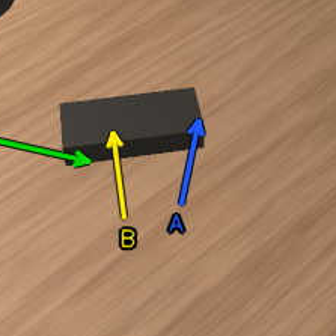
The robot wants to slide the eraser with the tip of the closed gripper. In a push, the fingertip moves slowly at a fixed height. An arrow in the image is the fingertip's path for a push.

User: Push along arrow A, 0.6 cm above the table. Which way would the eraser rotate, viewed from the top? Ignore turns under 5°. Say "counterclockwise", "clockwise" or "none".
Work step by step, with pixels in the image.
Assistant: The push goes from [181, 203] to [198, 121].
In the image, it goes mostly up.
The center of mass is at [131, 125].
The push's line passes right of the center of mass.
Pushing up, right of the center of mass, turns it counterclockwise.
Answer: counterclockwise
